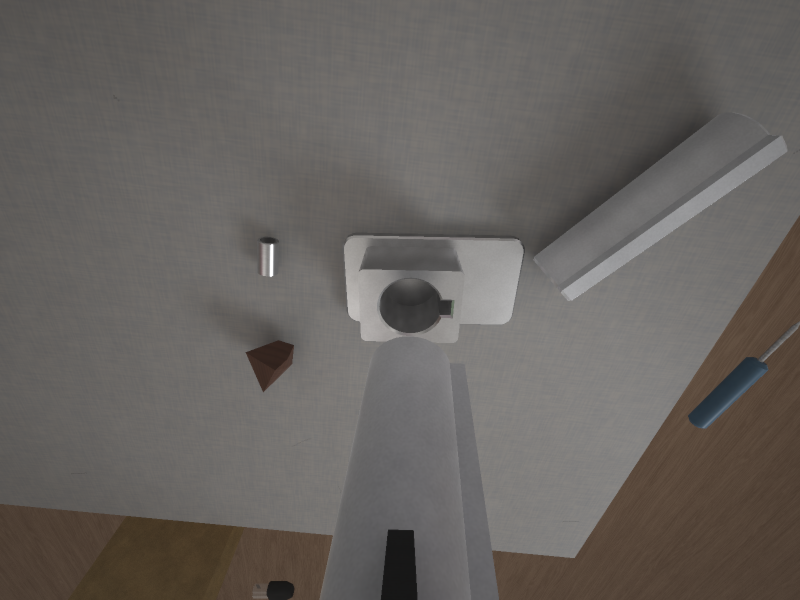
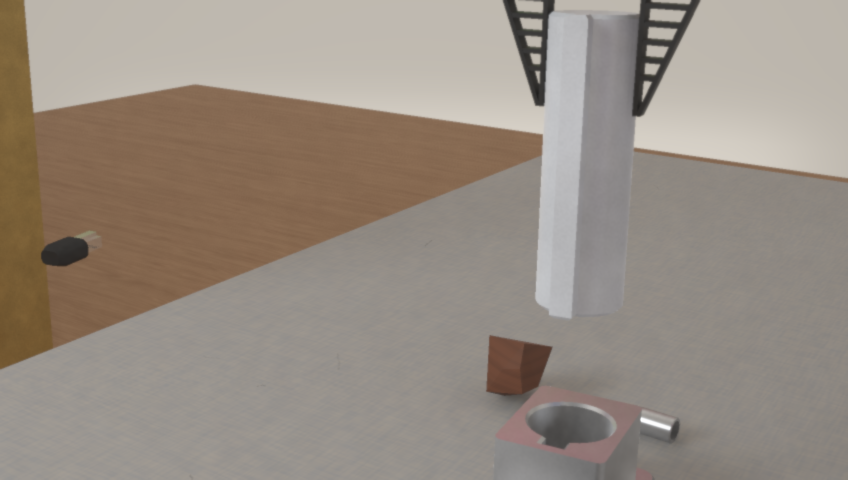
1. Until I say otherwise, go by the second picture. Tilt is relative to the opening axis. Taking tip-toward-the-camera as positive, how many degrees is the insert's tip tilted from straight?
2 degrees
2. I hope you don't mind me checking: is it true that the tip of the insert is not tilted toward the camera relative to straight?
No
